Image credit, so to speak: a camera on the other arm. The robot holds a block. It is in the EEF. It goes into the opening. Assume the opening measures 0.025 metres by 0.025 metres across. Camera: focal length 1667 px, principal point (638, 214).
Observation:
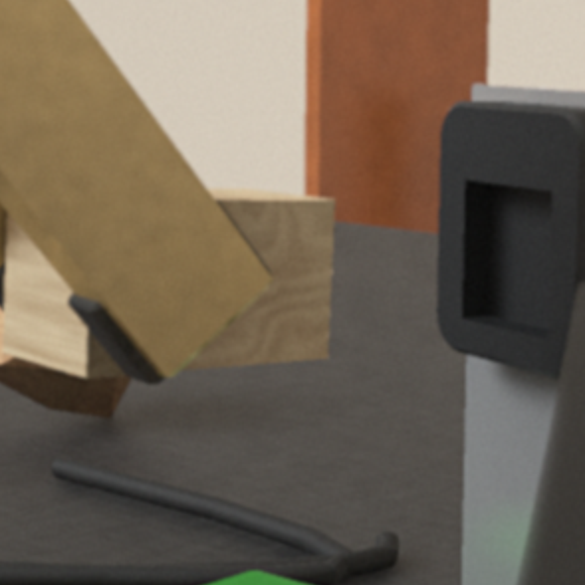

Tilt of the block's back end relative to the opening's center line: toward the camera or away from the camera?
Toward

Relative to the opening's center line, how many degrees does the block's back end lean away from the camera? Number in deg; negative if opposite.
-6
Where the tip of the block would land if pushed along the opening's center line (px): (505, 255)
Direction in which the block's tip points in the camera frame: [0.69, -0.01, 0.73]
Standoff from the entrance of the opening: 42.5 mm

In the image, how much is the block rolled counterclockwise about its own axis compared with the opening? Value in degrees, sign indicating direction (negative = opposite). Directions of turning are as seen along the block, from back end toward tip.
0

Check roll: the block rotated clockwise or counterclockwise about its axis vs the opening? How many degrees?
0°
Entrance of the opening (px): (505, 257)
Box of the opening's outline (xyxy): [461, 179, 552, 339]
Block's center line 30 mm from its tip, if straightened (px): (99, 284)

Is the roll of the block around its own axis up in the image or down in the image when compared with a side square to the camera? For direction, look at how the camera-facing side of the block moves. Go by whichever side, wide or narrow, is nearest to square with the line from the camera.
Down

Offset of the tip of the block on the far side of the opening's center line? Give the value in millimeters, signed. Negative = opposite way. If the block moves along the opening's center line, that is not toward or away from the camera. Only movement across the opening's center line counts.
0.0
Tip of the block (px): (285, 270)
